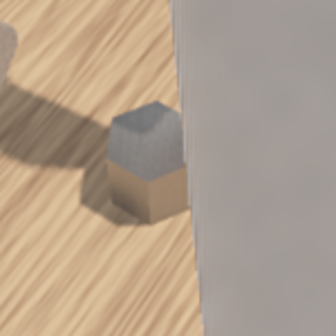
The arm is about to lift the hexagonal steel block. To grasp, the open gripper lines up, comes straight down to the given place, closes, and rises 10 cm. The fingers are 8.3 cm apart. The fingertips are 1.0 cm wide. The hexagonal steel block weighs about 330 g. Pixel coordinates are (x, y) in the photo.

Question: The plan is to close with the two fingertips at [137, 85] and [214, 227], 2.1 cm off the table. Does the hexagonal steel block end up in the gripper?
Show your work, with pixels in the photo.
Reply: Way in: clear.
The fingers overlap it by 1.5 cm from their tips.
Width at the pads: 3.6 cm
Once gripped, the pads press on it head-on.
Weight: about 330 g
Center of mass: [153, 163], 1.0 cm horizontally from the middle of where it's gripped
The pads can hold that.
Answer: Yes
